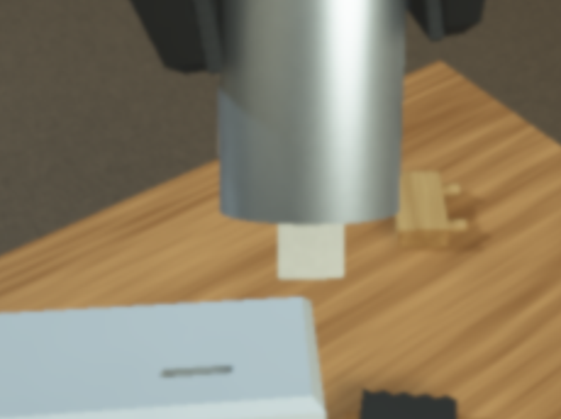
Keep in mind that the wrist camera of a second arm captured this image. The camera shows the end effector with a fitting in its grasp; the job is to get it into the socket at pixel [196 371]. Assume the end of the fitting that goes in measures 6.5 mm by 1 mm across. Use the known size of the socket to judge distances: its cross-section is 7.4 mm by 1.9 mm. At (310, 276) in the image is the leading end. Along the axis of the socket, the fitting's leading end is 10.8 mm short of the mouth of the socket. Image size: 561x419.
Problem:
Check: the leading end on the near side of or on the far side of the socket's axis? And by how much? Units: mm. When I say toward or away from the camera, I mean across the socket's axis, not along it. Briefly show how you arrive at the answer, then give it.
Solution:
Leading end at (310, 276), socket at (196, 371)
Gap along the axis ≈ 10.8 mm
Pushed straight in, it lands at (312, 376)
Its miss has a component of 14.6 px to the near side
Scale that way ≈ 4.46 px/mm
Offset = 14.6 / 4.46 = 3.3 mm
So: Near side, 3.3 mm
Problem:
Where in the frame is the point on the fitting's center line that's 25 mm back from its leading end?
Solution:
(312, 21)
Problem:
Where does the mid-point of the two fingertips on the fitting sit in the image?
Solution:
(321, 38)
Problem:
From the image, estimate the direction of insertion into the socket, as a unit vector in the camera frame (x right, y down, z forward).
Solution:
[0.00, 0.97, 0.23]
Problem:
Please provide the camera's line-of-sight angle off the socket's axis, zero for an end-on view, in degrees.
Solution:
64 deg
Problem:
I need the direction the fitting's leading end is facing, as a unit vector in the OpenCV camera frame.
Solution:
[-0.03, 0.98, 0.22]
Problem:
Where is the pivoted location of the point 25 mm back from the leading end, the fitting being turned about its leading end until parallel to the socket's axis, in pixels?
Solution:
(303, 21)
